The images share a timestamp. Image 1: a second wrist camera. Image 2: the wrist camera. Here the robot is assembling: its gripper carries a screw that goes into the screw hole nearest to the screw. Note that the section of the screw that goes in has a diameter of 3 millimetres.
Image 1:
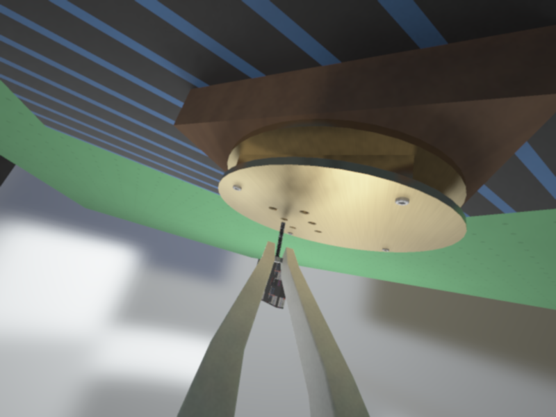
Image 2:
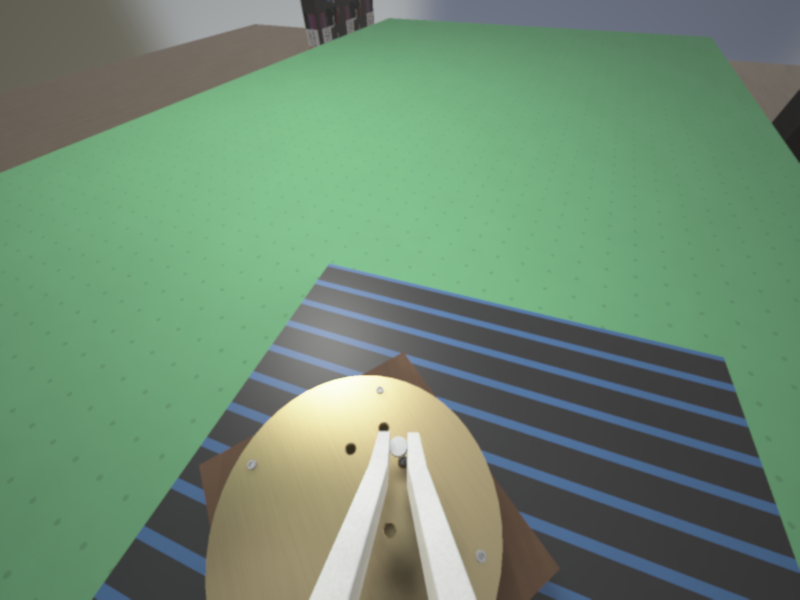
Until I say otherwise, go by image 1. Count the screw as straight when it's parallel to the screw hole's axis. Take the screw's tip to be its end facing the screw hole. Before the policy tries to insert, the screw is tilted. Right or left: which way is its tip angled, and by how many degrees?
Left, 4 degrees
